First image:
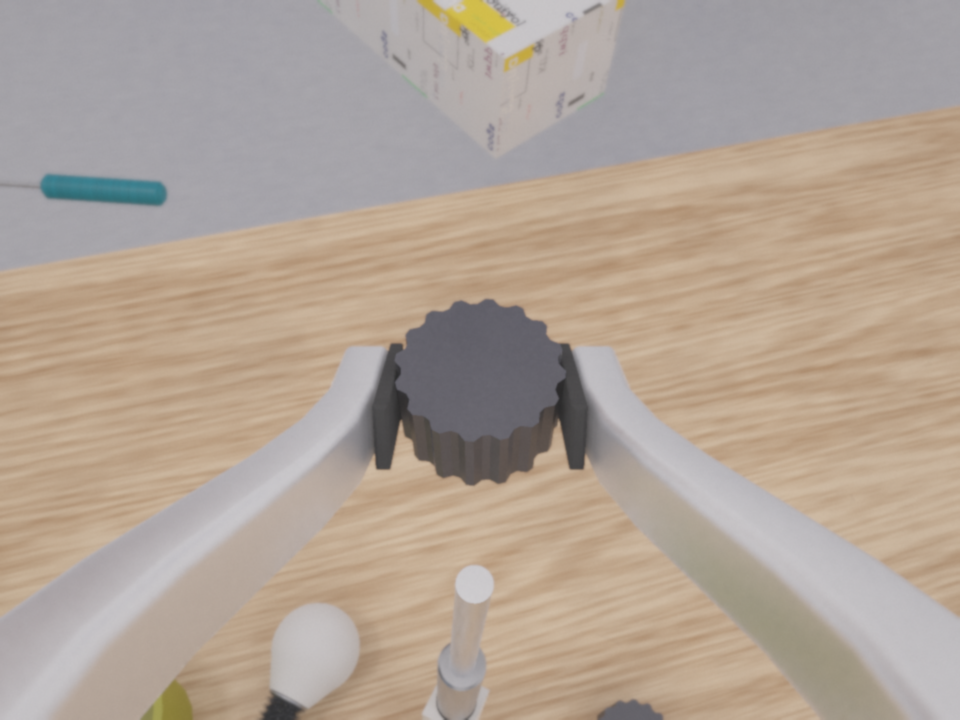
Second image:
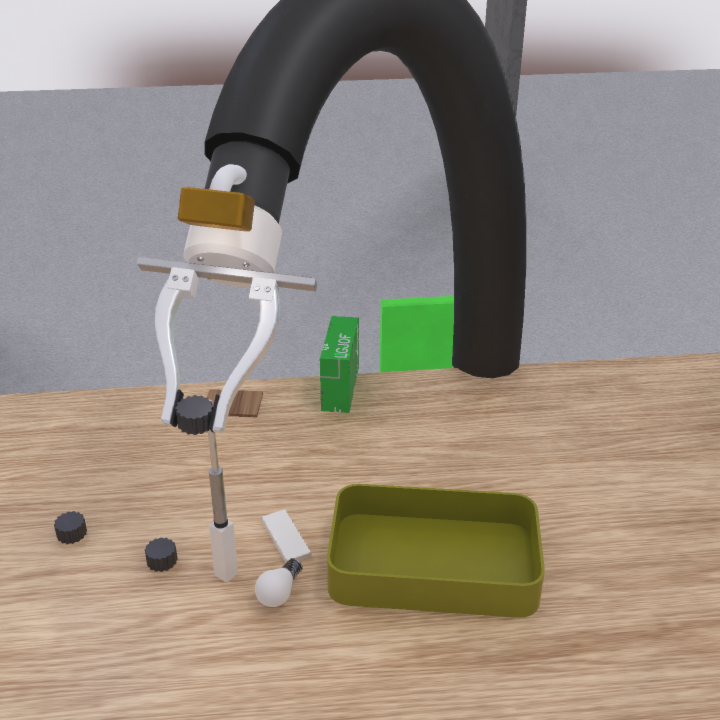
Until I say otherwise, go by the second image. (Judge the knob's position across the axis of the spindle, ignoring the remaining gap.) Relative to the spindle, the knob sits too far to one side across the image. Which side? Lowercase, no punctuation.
left

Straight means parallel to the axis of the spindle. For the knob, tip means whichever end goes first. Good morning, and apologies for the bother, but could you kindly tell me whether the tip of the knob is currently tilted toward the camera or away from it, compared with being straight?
Away

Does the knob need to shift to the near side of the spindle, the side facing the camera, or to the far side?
far

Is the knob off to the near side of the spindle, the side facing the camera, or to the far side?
near

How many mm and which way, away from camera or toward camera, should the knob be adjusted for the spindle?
25.5 mm away from the camera.
